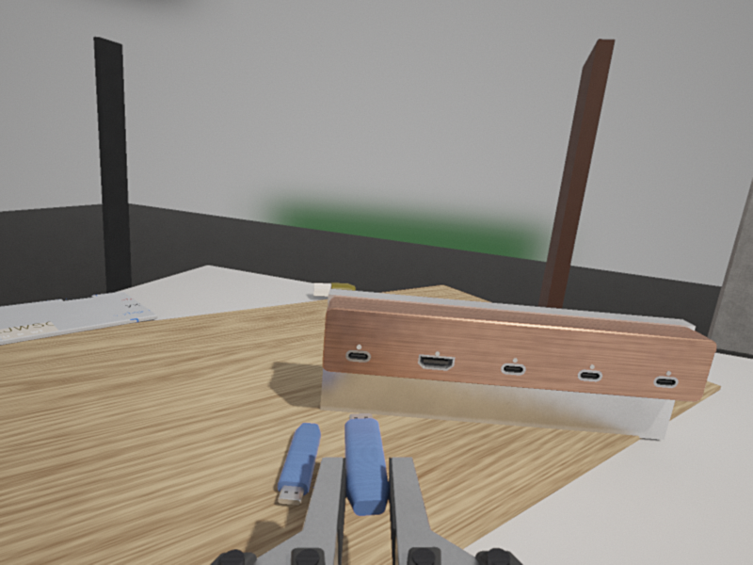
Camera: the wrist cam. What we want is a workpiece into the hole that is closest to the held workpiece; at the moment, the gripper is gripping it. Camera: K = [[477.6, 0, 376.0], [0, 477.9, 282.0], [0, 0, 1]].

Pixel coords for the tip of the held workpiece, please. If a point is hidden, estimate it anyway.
(360, 416)
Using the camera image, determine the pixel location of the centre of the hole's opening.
(358, 356)
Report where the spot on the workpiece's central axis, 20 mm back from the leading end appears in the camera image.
(363, 447)
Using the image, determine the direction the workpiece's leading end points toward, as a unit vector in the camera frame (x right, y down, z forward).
[-0.08, -0.21, 0.98]
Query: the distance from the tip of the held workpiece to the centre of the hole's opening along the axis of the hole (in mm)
44.9 mm
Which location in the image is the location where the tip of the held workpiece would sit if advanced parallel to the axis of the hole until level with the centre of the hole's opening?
(363, 363)
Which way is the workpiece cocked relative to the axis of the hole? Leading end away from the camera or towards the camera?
away
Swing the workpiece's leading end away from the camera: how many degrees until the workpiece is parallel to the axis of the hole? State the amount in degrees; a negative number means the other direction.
-2.9
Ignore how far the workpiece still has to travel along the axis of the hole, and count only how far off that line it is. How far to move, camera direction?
3.5 mm toward the camera.
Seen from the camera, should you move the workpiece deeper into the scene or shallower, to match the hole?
Shallower
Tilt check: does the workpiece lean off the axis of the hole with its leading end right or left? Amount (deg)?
left, 4.2°
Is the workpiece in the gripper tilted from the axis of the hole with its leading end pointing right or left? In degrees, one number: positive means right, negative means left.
-4.2
